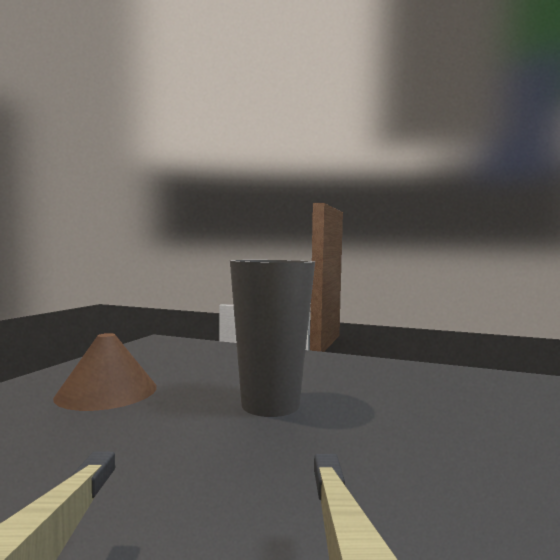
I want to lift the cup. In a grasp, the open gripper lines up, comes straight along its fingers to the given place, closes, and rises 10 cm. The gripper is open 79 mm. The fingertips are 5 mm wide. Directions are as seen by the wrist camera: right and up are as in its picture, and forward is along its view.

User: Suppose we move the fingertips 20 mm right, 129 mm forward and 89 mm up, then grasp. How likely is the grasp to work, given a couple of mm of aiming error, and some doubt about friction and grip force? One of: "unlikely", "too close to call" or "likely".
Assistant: too close to call

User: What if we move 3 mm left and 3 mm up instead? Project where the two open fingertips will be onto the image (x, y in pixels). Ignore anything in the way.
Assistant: (109, 451) and (307, 454)

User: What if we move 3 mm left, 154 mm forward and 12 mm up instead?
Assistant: (193, 356) and (293, 357)

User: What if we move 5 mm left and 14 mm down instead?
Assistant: (102, 495) and (300, 497)
